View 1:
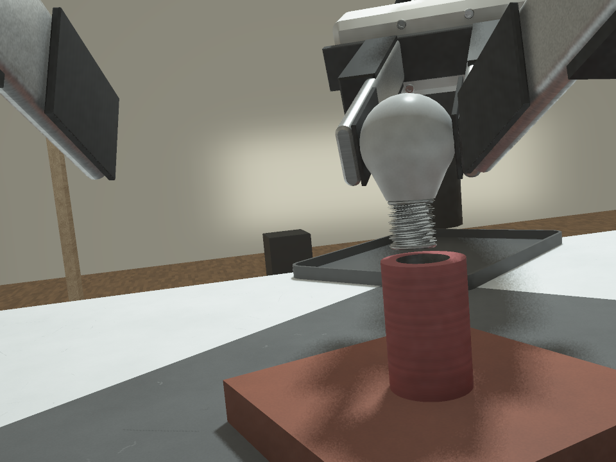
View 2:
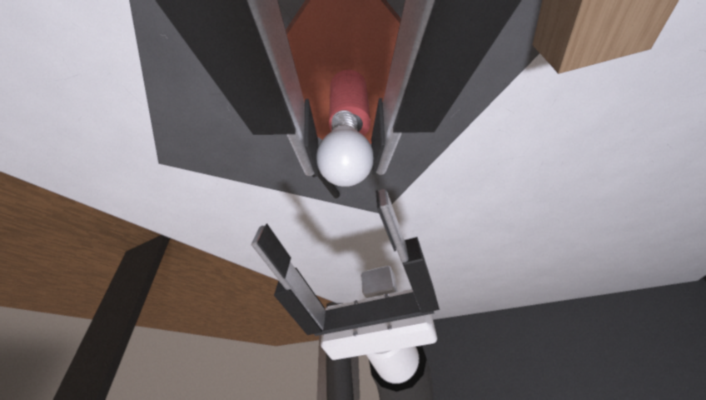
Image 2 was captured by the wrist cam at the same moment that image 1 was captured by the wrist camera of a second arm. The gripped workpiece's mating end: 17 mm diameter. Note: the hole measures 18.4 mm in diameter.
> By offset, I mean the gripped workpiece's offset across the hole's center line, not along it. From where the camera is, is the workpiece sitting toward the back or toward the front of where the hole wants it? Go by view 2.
front
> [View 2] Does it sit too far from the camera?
No.
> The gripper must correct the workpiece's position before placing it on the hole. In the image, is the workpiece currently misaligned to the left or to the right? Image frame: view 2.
To the left
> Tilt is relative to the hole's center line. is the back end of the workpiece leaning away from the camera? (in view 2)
no
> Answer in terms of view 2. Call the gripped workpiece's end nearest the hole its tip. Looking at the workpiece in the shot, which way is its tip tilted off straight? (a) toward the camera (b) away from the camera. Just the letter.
b
